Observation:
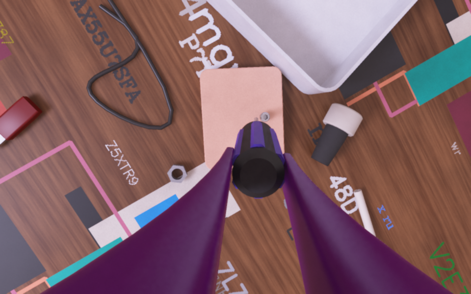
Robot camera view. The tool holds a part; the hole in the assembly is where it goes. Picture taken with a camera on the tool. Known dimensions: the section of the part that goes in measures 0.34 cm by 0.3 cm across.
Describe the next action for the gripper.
Swing the part's back end 9° right and 7° up in the image, pivoting on its tip. Roll it 9° counterclockwise, as seen from its back end. Move the part 6.9 mm right and 1.5 mm up in the image. Then push it straight in.
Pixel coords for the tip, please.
(256, 119)
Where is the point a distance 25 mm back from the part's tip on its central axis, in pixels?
(256, 125)
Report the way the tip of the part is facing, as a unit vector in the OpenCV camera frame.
[0.05, -0.23, 0.97]
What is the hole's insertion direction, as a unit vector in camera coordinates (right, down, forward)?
[-0.10, -0.10, 0.99]
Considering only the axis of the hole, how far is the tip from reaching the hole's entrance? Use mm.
Hard to tell when looking along the axis: roughly 0 to 19 mm. A side view would help.
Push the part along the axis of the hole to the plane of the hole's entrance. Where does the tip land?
(255, 119)
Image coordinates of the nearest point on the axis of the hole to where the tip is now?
(265, 117)
